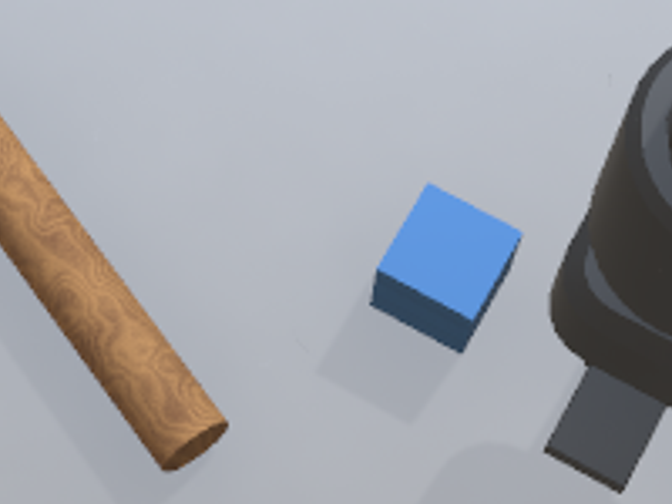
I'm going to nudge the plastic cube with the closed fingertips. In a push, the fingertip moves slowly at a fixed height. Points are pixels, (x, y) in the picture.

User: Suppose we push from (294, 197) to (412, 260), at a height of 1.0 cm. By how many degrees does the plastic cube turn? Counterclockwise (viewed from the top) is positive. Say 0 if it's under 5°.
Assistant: 0

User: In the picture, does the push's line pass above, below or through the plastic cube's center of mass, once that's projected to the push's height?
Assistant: Through it

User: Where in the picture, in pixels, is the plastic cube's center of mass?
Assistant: (445, 269)

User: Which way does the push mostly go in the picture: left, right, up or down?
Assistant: right
